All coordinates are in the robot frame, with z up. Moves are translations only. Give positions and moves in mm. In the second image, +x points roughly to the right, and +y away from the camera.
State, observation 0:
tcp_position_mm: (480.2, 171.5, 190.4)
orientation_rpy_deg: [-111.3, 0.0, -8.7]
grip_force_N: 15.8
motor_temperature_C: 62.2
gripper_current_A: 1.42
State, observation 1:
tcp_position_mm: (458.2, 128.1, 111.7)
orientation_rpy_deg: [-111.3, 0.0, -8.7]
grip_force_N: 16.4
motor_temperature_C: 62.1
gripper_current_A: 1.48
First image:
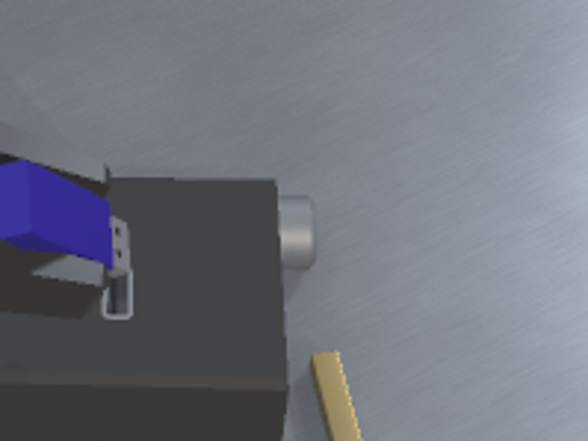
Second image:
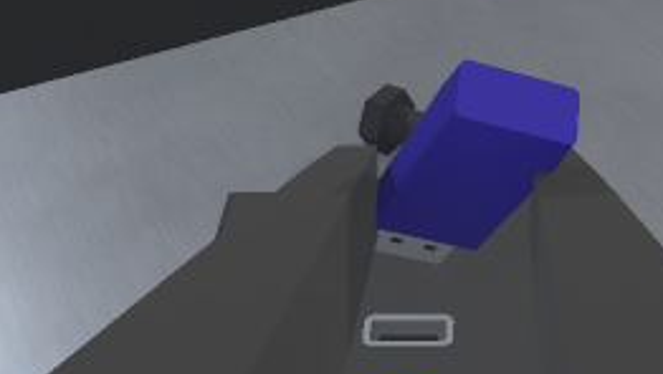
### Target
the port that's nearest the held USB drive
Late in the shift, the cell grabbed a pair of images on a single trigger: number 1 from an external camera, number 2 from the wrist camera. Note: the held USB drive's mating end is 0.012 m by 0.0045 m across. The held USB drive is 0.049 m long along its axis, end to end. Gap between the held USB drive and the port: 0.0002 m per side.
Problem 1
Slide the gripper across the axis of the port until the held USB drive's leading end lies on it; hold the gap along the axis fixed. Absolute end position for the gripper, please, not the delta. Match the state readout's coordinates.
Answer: (458.1, 127.3, 111.7)

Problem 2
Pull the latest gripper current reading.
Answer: 1.48 A
